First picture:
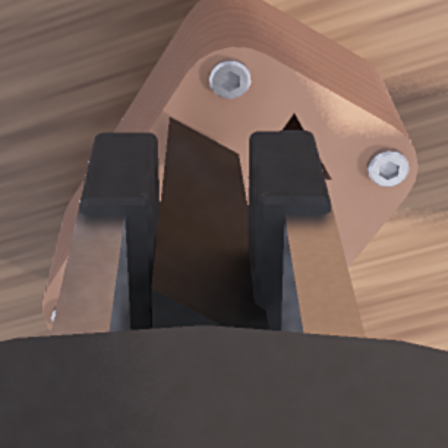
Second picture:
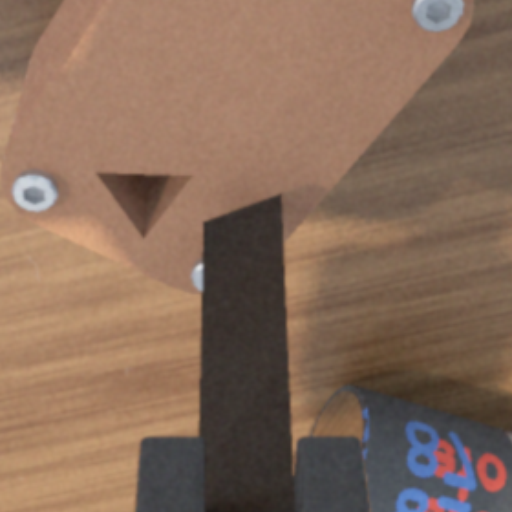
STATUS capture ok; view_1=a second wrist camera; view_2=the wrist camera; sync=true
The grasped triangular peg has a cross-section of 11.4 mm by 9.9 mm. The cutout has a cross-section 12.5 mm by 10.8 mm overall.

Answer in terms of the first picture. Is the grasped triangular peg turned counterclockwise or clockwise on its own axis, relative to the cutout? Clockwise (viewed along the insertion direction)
Counterclockwise
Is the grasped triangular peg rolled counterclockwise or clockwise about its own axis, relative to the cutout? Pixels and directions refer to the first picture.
Counterclockwise
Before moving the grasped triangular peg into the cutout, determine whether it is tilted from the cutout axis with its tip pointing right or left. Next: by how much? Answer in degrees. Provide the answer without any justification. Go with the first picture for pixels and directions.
Left, 1°
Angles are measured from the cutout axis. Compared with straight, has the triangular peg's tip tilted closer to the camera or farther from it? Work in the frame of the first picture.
Farther from the camera.
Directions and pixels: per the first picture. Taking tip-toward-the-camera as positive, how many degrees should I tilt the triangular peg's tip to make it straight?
11 degrees
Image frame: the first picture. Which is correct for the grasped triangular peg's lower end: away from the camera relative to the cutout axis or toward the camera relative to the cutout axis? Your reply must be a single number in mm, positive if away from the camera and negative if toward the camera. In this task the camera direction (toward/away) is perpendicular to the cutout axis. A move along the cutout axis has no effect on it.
-3.3
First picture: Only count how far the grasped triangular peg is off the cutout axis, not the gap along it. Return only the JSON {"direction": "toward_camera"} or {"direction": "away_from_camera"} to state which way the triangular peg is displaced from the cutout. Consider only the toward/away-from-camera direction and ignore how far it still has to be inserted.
{"direction": "toward_camera"}
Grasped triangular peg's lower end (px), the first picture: (193, 154)
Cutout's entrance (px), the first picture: (291, 157)
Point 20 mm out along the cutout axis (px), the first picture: (304, 226)
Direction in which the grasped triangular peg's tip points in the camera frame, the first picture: [0.08, -0.24, 0.97]
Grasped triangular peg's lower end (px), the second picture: (254, 222)
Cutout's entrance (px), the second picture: (143, 196)
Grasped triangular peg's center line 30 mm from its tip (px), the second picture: (258, 430)
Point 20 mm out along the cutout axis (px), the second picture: (134, 302)
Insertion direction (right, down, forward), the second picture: [-0.01, -0.58, 0.82]
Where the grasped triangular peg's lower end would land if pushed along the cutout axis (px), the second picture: (253, 208)
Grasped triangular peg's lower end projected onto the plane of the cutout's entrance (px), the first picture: (193, 146)
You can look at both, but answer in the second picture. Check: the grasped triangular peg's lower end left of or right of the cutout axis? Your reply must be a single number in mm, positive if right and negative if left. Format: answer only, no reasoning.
14.4
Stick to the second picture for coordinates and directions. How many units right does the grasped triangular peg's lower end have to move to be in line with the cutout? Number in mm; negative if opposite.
-14.4
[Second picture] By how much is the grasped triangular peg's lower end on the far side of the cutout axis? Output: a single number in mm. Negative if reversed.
1.7
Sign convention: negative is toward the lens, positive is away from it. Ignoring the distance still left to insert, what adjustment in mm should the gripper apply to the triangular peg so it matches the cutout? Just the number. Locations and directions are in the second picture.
-1.7
